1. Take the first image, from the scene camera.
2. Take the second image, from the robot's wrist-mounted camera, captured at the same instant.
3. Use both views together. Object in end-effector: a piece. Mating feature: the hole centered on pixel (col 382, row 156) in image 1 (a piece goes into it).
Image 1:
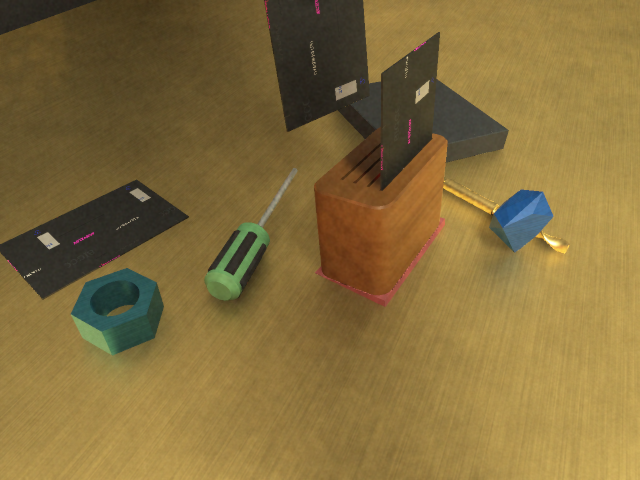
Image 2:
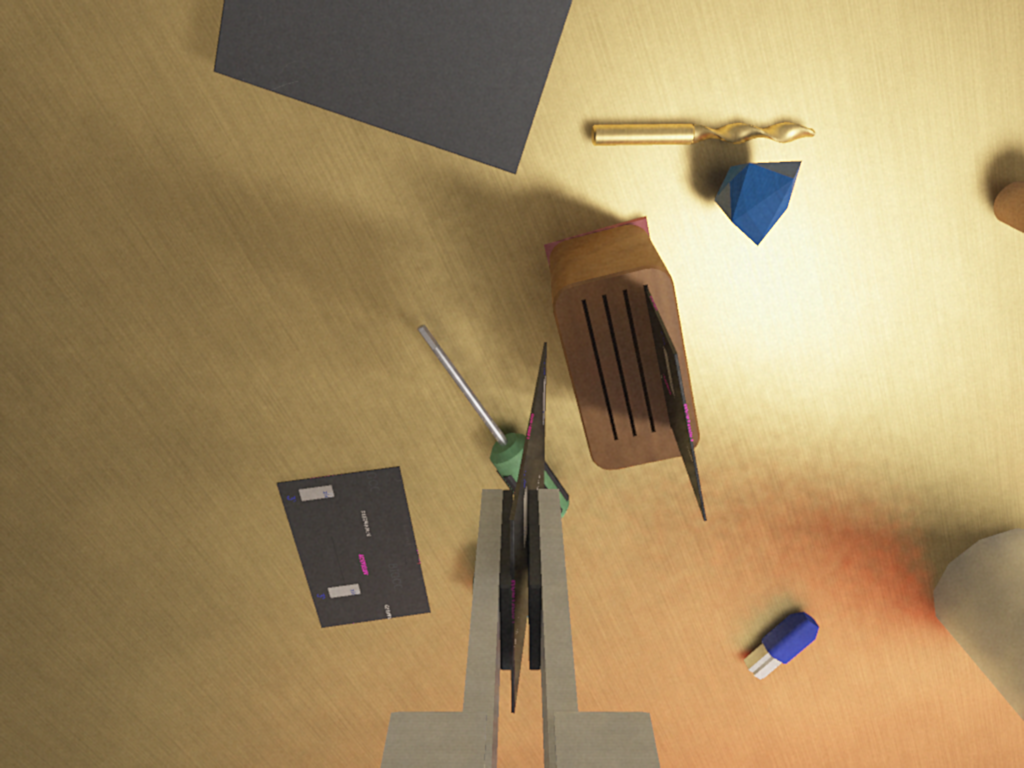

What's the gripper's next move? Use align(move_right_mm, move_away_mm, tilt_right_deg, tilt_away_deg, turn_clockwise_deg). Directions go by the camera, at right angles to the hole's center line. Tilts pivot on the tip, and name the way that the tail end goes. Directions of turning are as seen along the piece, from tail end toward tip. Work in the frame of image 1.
align(24.6, -11.8, 3, -4, -15)
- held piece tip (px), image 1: (330, 112)
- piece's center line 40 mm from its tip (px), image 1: (320, 24)
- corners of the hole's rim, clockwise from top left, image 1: (353, 181), (405, 133), (407, 133), (356, 182)
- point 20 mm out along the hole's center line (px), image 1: (383, 117)
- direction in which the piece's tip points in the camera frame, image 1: [0.13, 0.82, 0.56]
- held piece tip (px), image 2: (544, 419)
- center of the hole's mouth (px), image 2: (620, 369)
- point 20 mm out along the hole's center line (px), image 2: (627, 397)
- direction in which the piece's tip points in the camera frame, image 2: [0.11, -0.44, 0.89]
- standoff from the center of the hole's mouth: 18 mm
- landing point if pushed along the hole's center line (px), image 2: (543, 392)
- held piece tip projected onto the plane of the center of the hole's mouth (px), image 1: (332, 146)
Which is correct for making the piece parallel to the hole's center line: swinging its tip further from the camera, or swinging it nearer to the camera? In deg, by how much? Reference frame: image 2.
nearer, 1°
